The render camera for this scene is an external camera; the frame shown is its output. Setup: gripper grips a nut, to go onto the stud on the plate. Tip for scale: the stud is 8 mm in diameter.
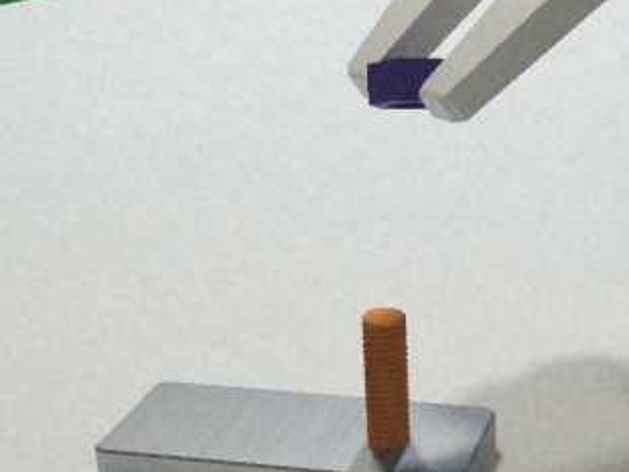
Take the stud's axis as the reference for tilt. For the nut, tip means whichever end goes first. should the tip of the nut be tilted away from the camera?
yes
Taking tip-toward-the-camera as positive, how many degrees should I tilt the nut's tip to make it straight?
-21 degrees
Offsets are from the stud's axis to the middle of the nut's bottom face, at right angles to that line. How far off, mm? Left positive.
-6.1 mm
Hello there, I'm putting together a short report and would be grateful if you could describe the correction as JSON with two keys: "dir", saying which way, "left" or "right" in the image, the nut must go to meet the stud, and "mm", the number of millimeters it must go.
{"dir": "left", "mm": 6.1}
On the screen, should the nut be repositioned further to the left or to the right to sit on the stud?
It should be repositioned further to the left.
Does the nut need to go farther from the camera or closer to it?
Closer to the camera, by 7.2 mm.
